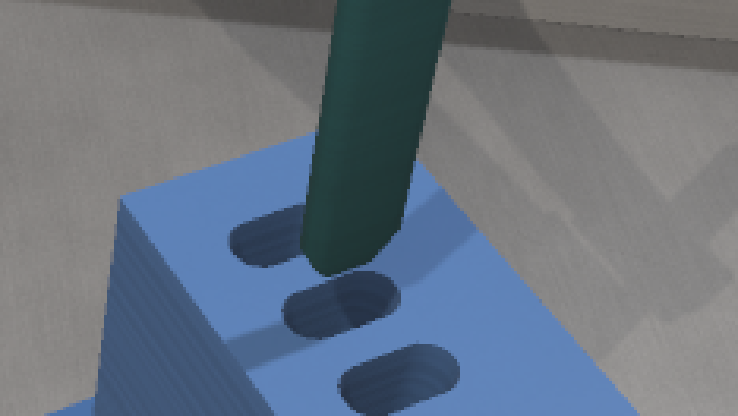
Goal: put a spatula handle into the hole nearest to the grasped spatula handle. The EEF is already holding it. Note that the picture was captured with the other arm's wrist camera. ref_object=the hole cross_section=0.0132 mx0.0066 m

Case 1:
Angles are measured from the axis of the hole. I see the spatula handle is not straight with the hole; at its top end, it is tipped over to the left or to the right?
It is tipped to the left.
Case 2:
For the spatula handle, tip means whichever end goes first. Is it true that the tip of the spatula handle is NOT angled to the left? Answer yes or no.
yes
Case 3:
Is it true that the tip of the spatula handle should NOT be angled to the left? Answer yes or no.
no
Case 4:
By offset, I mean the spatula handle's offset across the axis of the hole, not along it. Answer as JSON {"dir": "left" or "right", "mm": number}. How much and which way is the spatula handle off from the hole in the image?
{"dir": "left", "mm": 0.8}
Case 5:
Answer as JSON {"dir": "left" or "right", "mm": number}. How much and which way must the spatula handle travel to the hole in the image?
{"dir": "right", "mm": 0.8}
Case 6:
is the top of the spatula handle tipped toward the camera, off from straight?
yes
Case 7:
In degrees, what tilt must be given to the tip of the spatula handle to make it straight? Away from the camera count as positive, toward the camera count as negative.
-3°
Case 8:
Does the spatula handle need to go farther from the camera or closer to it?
Farther from the camera, by 2.5 mm.
